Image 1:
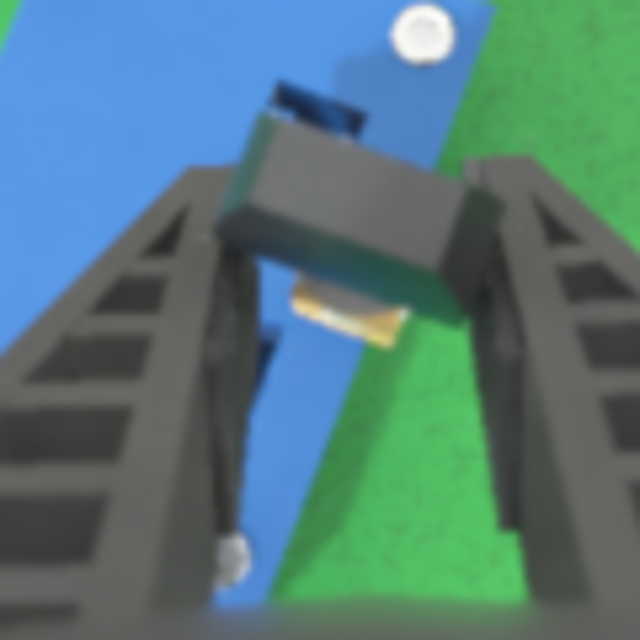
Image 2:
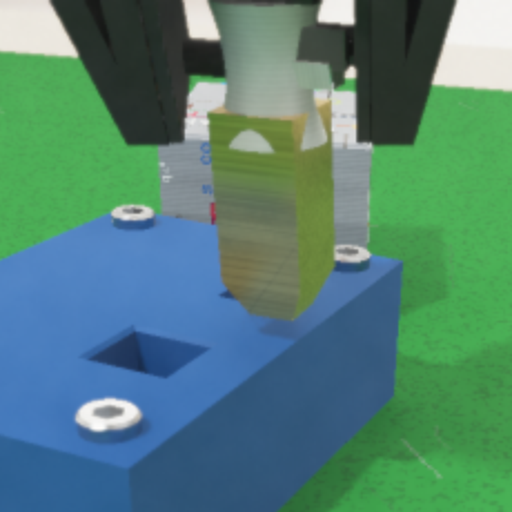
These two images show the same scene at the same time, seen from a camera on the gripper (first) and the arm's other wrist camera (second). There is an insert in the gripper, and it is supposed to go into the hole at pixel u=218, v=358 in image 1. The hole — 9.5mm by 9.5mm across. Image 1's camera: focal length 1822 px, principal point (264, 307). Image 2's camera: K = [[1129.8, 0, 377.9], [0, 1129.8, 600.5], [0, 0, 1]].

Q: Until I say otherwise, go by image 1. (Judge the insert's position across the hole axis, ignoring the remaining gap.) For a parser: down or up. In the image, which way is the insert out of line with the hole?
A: up
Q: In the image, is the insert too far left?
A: No
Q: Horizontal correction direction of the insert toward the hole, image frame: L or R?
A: L
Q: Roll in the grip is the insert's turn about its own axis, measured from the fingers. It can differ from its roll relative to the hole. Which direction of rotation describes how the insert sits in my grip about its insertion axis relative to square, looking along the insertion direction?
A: Clockwise
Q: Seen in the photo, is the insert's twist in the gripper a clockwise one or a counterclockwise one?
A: It's a clockwise twist.
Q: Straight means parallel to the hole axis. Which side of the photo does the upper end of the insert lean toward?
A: The left.
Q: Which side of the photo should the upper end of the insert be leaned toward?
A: The right.
